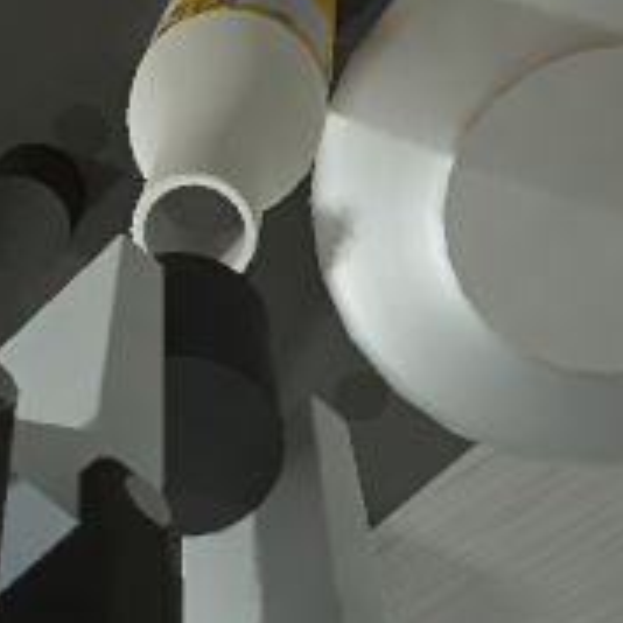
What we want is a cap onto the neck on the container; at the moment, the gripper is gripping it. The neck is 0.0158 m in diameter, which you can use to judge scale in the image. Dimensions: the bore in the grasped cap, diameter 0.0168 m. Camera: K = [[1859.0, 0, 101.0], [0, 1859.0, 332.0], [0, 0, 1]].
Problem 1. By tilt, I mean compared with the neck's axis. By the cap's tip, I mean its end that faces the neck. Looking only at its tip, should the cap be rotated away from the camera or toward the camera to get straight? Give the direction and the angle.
Away from the camera, 5°
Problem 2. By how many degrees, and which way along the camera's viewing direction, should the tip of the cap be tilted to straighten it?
5° away from the camera
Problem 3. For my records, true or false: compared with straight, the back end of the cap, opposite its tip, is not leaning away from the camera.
False
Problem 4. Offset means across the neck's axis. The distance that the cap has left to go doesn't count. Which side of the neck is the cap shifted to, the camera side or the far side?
The camera side, 1.5 mm.
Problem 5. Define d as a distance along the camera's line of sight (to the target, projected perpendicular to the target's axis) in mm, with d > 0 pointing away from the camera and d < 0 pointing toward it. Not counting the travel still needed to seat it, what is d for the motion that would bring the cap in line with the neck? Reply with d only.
1.5
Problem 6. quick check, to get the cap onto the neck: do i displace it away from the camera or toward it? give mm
away from the camera, 1.5 mm
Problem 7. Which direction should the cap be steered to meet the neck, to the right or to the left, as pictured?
It should be steered to the left.
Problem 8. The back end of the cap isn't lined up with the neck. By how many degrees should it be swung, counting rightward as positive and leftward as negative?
-7°
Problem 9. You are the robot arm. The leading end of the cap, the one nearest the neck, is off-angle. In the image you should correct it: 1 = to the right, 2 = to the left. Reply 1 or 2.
1
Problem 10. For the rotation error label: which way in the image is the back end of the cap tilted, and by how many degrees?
Right, 7°
